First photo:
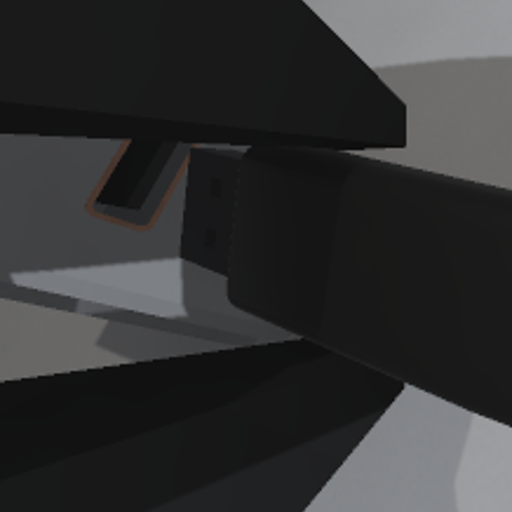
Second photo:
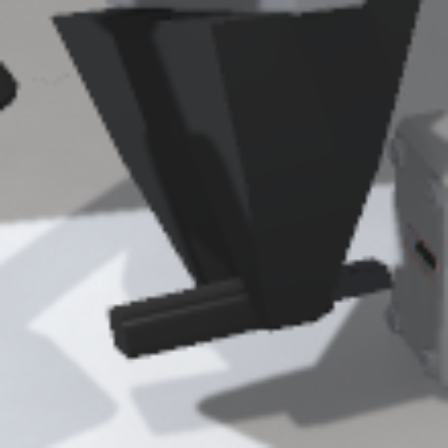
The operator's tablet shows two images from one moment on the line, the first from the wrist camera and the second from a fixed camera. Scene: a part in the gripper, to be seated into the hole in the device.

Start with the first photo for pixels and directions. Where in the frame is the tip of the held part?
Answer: (206, 202)

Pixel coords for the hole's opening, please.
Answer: (149, 165)

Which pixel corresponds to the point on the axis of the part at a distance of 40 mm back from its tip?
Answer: (480, 291)

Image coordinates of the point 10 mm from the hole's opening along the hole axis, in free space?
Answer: (196, 169)

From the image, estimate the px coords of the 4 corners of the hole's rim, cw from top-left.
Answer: (153, 102), (203, 126), (146, 227), (89, 209)

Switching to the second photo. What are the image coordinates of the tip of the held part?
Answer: (382, 272)

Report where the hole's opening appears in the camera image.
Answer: (421, 254)

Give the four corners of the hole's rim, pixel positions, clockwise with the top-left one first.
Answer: (408, 225), (435, 258), (435, 282), (407, 249)

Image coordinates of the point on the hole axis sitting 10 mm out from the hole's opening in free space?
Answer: (371, 264)

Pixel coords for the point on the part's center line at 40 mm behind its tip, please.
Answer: (170, 321)

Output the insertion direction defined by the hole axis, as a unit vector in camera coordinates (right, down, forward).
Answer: [0.85, -0.19, 0.49]

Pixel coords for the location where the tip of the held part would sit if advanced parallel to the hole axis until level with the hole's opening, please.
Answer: (416, 265)

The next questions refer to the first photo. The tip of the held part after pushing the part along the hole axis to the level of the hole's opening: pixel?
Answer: (176, 198)

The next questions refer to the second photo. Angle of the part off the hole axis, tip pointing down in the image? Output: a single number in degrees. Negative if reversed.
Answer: -1

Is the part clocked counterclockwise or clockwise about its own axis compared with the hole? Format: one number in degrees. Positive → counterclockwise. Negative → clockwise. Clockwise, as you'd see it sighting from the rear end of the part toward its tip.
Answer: 24

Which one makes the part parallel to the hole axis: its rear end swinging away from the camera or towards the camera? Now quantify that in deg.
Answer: towards, 7°

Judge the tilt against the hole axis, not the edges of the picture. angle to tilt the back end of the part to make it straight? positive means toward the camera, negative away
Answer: +7°

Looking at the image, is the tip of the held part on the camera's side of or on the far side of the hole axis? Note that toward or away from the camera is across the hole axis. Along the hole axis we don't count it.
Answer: far side

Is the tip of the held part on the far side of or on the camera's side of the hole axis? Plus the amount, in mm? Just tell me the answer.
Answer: far side, 4 mm
